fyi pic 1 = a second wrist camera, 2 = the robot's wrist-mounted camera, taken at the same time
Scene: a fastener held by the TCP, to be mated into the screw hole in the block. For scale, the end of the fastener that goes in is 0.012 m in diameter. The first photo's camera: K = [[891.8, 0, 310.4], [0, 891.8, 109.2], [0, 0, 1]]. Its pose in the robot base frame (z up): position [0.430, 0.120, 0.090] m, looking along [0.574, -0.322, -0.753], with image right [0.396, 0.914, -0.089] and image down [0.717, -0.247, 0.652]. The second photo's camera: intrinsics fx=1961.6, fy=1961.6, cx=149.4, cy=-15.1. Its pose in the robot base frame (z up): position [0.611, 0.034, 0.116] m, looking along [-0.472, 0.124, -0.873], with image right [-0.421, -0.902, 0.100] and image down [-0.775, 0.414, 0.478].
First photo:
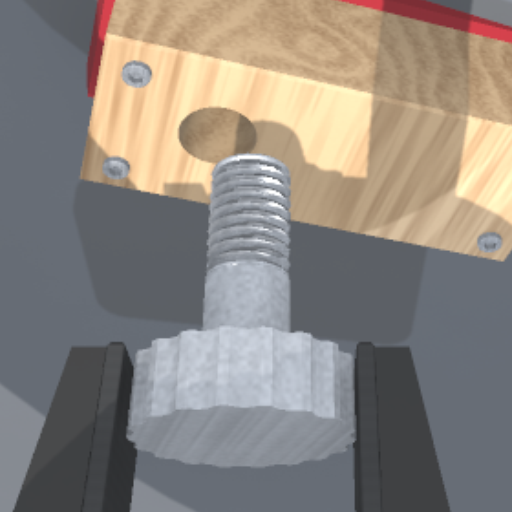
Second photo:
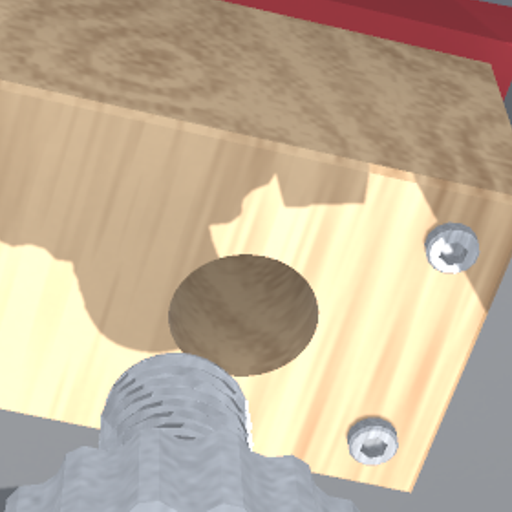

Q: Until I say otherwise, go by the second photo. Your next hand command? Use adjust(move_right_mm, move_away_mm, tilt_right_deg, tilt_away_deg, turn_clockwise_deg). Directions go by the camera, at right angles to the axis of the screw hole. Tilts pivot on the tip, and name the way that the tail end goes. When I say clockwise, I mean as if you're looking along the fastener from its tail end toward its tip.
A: adjust(6.0, -2.0, 0, 13, 0)
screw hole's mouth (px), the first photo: (217, 136)
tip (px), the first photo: (251, 172)
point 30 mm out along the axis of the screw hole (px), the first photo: (200, 291)
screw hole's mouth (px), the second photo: (243, 316)
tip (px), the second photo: (175, 417)
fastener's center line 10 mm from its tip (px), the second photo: (176, 479)
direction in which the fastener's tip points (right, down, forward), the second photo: [0.01, -0.25, 0.97]
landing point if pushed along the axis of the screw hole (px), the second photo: (172, 339)
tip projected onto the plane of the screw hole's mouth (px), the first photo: (254, 126)
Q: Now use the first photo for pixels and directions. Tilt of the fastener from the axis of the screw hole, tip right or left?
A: left
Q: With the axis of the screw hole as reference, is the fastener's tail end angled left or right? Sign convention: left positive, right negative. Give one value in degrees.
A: -2
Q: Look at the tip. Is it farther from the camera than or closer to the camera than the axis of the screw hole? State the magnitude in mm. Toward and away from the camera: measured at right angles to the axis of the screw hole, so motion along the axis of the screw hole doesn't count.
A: closer, 2.9 mm
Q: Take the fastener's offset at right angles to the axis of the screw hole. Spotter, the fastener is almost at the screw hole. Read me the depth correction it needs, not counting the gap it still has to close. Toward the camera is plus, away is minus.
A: -2.9 mm
